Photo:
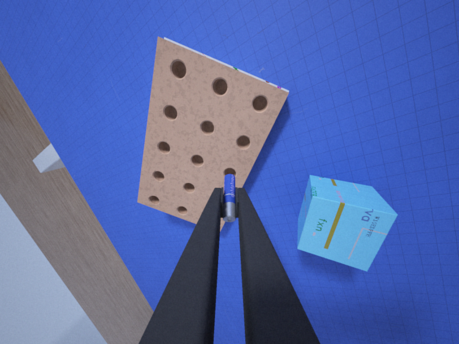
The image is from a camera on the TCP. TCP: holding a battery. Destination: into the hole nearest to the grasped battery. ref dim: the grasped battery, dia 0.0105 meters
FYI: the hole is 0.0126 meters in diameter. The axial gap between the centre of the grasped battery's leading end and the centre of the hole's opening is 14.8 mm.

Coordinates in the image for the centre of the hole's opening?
[229, 173]
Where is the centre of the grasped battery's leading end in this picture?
[229, 177]
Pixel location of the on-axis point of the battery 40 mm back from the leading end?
[229, 214]
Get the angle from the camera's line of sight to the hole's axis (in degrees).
28°
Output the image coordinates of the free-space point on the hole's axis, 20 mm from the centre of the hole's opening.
[227, 183]
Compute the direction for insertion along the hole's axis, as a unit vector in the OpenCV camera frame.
[0.12, -0.45, 0.89]
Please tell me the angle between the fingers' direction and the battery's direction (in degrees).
20°
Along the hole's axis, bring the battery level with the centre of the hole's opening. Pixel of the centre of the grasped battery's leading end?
[231, 170]
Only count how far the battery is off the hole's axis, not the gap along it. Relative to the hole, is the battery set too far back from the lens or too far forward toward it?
Too far forward toward the lens, 4 mm.
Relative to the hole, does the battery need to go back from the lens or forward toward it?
Back from the lens, 4 mm.
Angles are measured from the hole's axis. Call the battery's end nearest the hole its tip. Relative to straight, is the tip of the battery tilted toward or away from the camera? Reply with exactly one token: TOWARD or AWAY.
TOWARD
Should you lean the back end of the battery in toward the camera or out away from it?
toward
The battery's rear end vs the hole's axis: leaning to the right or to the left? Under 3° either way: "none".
Right
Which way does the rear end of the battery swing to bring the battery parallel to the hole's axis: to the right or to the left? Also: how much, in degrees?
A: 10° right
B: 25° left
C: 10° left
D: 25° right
C
